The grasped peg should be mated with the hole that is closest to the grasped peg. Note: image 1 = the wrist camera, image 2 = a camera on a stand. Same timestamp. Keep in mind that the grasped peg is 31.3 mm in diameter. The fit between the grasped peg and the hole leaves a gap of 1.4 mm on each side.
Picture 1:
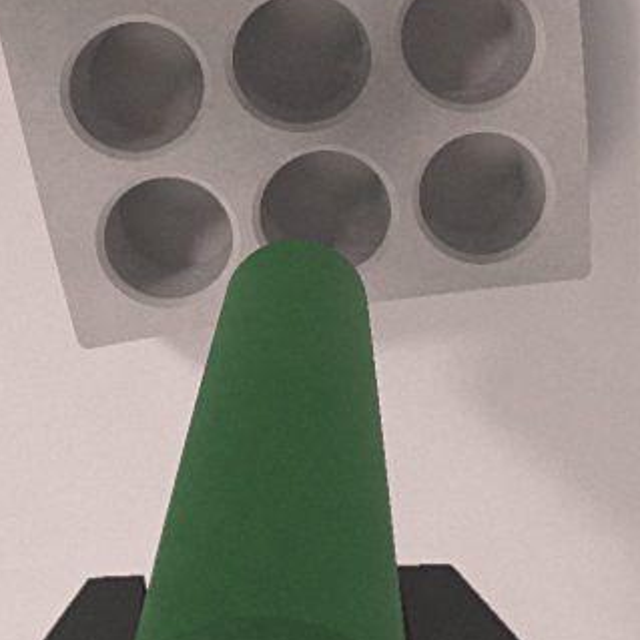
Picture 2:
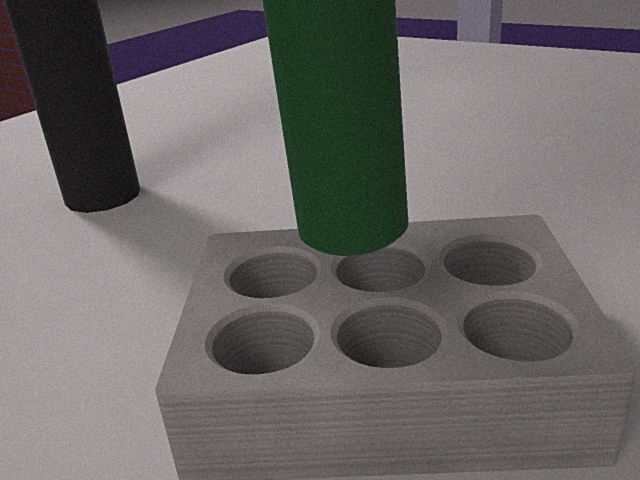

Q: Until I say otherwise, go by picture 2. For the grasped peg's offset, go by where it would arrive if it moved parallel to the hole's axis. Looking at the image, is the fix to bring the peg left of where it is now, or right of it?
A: The fix is to bring it right.
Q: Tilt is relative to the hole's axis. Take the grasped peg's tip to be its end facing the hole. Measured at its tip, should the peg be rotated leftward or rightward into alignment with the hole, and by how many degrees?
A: Leftward, 3°
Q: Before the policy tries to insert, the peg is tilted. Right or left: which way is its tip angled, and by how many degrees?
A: Right, 3 degrees
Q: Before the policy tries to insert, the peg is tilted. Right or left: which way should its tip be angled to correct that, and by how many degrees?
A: Left, 3 degrees
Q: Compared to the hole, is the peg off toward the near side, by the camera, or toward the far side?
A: Toward the near side, 8.2 mm.
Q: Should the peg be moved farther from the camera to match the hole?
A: Yes
